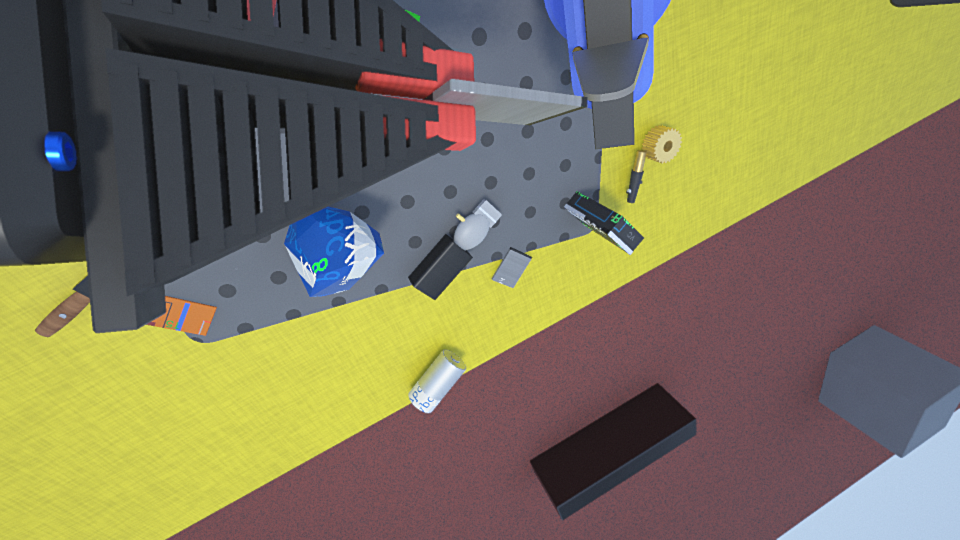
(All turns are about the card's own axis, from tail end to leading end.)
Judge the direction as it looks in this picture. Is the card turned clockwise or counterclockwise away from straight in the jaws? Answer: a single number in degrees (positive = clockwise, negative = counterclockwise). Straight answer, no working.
5
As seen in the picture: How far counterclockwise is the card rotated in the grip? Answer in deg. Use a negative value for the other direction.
-5
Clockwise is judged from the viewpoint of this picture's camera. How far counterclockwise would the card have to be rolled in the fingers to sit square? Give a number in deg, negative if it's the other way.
5
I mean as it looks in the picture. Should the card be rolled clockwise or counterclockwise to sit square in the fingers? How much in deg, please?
Counterclockwise, 5°
